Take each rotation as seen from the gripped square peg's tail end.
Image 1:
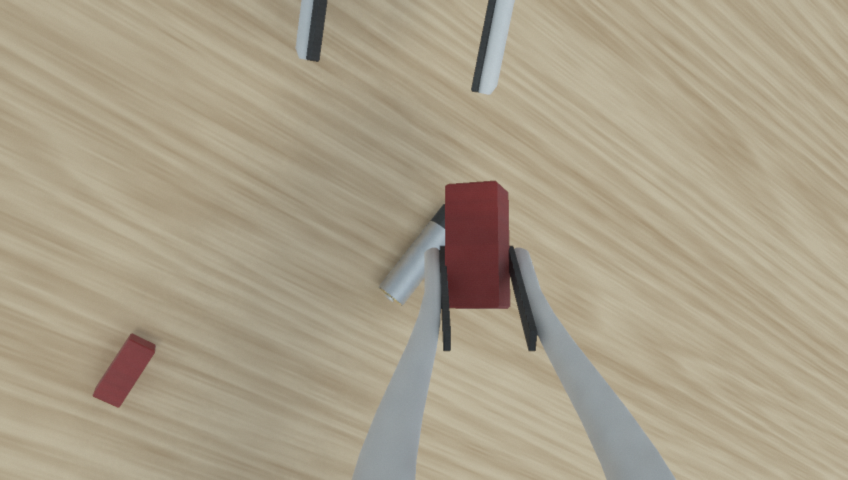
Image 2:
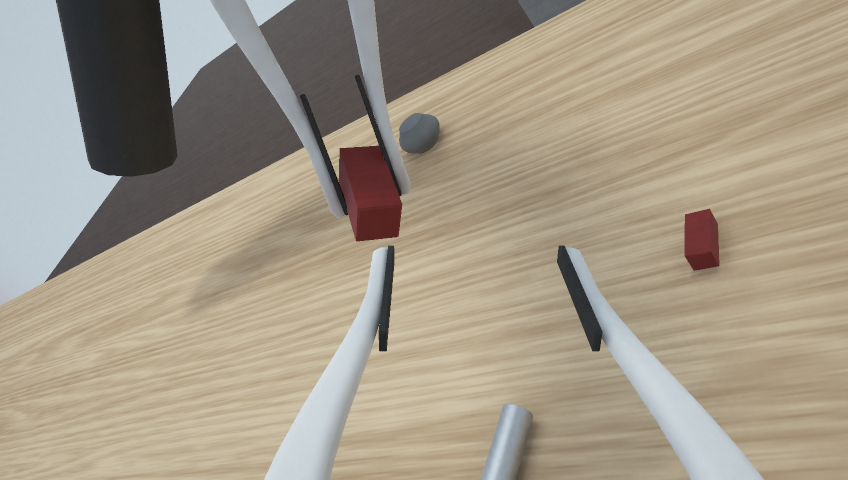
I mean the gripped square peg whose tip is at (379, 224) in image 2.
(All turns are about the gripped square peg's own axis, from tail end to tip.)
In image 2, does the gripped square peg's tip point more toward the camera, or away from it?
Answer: toward
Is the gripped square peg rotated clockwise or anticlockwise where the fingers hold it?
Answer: anticlockwise
